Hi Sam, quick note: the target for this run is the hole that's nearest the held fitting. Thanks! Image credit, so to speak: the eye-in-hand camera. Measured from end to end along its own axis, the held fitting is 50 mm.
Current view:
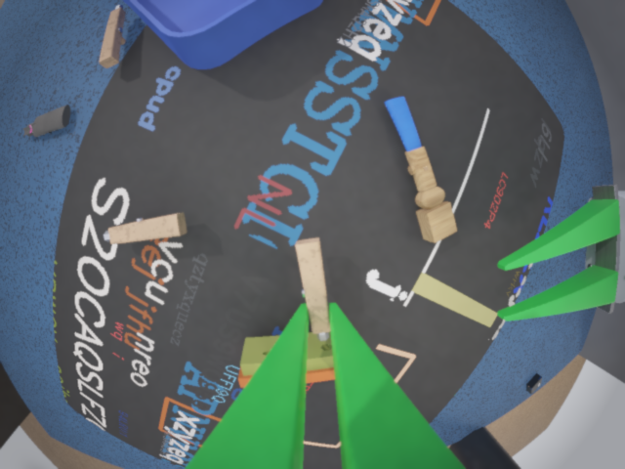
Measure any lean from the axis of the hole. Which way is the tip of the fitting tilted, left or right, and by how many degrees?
Right, 5 degrees

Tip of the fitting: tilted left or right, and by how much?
Right by 5°

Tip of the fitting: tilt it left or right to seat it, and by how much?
Left by 5°

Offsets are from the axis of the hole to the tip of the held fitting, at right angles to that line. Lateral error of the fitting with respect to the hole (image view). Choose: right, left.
Left

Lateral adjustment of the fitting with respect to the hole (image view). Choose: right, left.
Right
